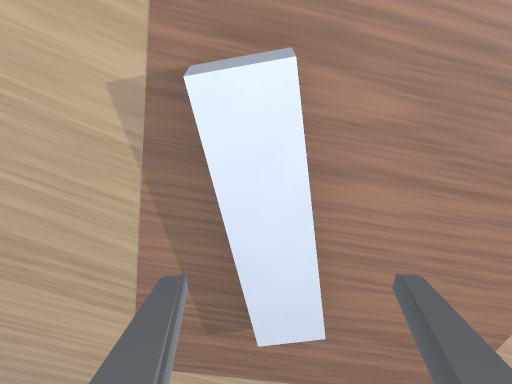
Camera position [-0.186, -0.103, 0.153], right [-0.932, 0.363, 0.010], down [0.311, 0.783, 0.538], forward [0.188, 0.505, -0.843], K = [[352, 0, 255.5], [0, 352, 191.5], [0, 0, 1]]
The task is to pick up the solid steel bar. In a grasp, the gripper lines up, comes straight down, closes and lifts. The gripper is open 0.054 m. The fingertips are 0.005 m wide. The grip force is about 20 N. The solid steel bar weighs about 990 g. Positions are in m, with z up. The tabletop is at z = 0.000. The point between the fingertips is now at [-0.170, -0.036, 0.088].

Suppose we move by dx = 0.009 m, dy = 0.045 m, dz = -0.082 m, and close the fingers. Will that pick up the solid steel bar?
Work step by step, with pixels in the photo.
Open fingertips: [236, 224] and [338, 224]
Their height above the table: 0.006 m
Way in: a finger hits the solid steel bar at [233, 234].
Answer: No
